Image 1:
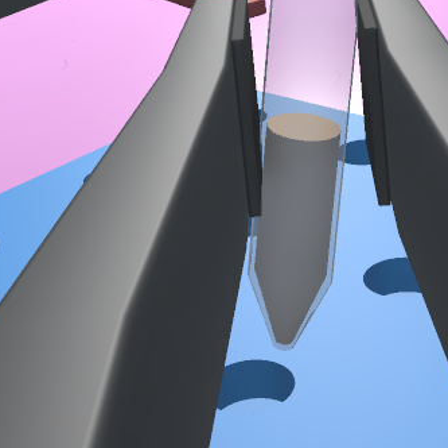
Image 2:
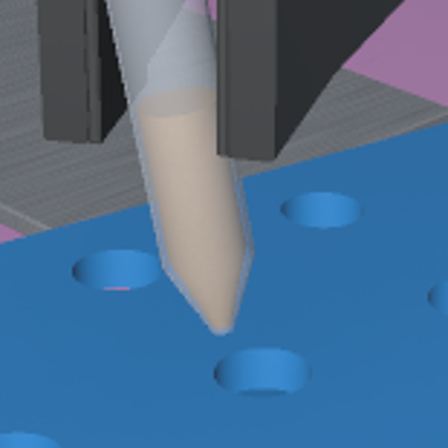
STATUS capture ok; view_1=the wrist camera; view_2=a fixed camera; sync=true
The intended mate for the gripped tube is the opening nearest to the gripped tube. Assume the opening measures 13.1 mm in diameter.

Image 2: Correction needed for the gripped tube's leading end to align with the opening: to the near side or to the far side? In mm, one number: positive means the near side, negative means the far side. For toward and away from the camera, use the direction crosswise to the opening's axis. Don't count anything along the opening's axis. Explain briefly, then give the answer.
Image 2: tip at (223, 329), opening at (263, 372)
Image 1: tip at (283, 344), opening at (249, 385)
Let g be the gap along the axis, d the offset away from image 2's camera, and s the offset to the right in image 2
s ≈ -5.3 mm
In image 2 it looks 5.8 mm out along the axis: 0.86 g + 0.51 d + 0.01 s = 5.8
In image 1 it looks 4.8 mm out along the axis: 0.84 g - 0.54 d - 0.08 s = 4.8
Solving: g = 6.0 mm, d = 1.3 mm
Answer: +1.3
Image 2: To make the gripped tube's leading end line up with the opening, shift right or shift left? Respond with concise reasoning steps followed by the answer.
Tip at (223, 329), opening at (263, 372)
Gap along the axis ≈ 6.0 mm
Pushed straight in, it lands at (223, 368)
Its miss has a component of 40.3 px left
Scale that way ≈ 7.58 px/mm
Offset = 40.3 / 7.58 = 5.3 mm
Answer: Right
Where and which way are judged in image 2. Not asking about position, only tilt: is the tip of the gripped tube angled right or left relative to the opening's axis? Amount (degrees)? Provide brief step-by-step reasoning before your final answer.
Tip at (223, 329)
30 mm back along its center line: (181, 122)
If it were straight, that would be at (223, 122)
The difference has a component of 41.8 px left
At about 8.08 px/mm, that's 41.8 / 8.08 = 5.2 mm
Its tail end leans asin(5.2 / 30) = 10° that way, so its tip points right
Answer: Right, 10°
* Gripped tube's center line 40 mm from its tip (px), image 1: (308, 77)
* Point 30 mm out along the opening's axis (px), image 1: (228, 192)
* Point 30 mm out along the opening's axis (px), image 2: (265, 169)
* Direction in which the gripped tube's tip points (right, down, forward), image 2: [0.09, 0.91, 0.41]
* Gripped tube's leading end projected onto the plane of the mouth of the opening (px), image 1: (287, 382)
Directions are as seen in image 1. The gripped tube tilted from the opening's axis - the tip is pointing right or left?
Left
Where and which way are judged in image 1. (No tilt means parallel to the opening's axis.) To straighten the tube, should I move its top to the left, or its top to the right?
Top to the left
